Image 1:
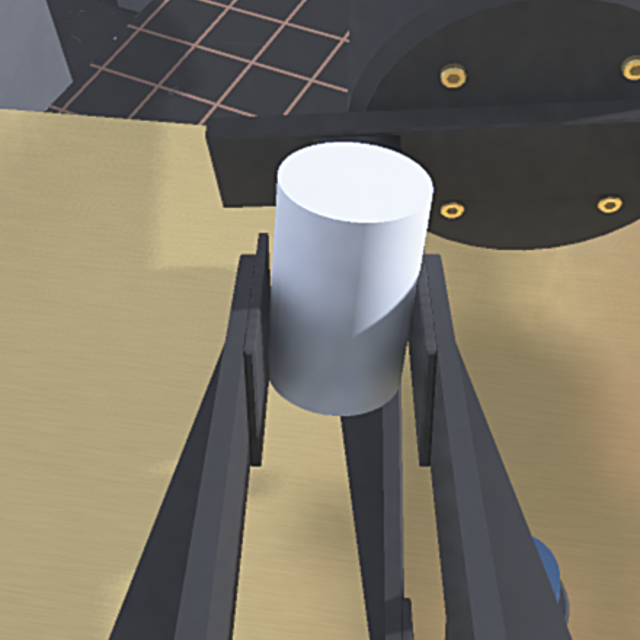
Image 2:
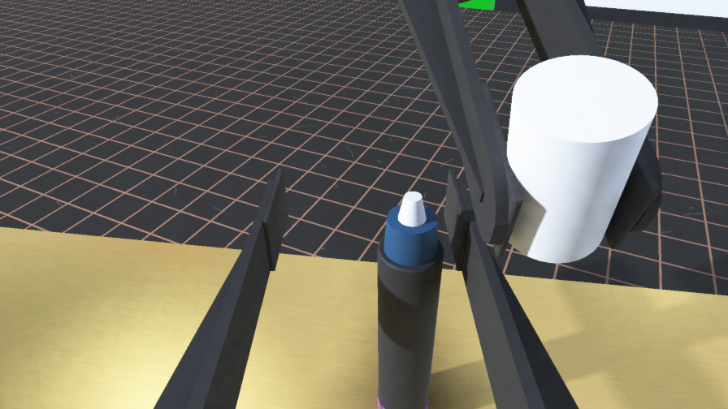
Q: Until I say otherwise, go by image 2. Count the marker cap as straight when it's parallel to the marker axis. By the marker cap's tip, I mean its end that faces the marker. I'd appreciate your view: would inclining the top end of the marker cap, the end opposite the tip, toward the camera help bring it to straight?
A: No
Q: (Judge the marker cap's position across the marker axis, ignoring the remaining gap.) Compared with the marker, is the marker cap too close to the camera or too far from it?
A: Too close
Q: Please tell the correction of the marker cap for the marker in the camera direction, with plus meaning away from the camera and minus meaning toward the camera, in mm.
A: +16 mm
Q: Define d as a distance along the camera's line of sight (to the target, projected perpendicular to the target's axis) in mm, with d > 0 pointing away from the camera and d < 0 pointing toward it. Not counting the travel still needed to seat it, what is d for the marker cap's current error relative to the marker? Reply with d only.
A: -16
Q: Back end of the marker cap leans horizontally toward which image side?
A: Left
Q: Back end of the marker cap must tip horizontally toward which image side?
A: Right
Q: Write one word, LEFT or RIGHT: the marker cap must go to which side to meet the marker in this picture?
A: LEFT
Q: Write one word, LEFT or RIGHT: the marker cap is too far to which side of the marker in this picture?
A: RIGHT
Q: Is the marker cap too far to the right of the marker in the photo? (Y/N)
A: Y
